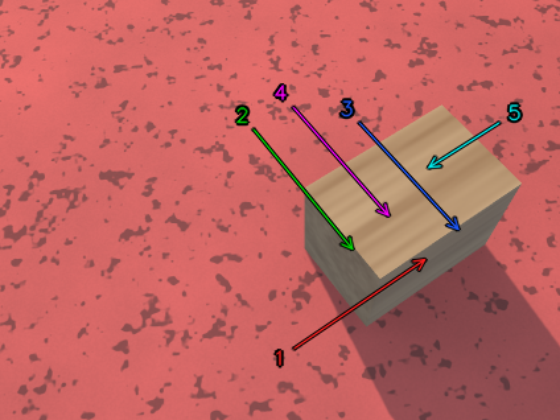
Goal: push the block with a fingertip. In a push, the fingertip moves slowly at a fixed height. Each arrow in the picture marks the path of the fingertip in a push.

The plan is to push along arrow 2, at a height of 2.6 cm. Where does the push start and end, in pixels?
From (253, 129) to (352, 248)

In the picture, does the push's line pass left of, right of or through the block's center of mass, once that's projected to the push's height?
Left of it

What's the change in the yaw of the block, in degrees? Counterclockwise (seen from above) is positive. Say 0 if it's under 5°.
45
